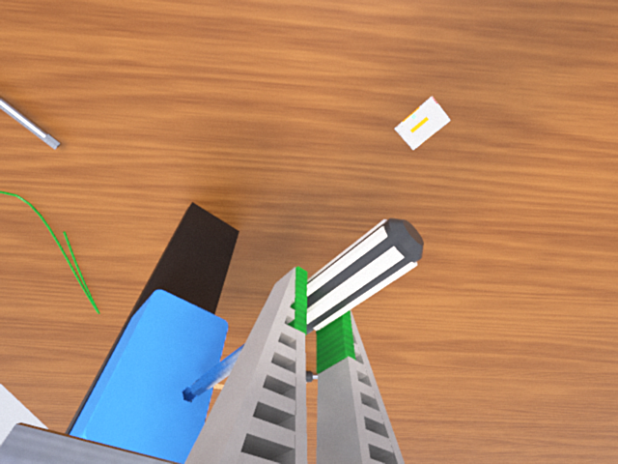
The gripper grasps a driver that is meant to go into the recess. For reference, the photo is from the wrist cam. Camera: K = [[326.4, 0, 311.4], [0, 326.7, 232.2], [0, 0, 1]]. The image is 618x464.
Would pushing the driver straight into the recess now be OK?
Yes. It's lined up and straight, so guide it straight in.

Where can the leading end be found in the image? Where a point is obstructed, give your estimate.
[196, 388]

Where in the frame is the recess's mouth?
[189, 393]

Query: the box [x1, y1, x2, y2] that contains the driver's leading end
[191, 382, 202, 395]

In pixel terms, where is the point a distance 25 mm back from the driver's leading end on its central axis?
[223, 369]

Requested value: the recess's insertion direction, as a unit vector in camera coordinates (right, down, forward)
[-0.66, 0.58, 0.47]

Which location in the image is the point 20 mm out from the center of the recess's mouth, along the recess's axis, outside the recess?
[209, 379]

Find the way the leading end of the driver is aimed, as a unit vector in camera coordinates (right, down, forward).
[-0.66, 0.58, 0.47]

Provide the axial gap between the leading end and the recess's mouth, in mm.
7.3

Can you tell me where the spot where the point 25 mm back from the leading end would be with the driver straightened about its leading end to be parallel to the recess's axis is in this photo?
[223, 369]

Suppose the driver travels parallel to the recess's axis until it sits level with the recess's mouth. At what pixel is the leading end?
[189, 393]

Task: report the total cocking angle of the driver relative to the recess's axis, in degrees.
0
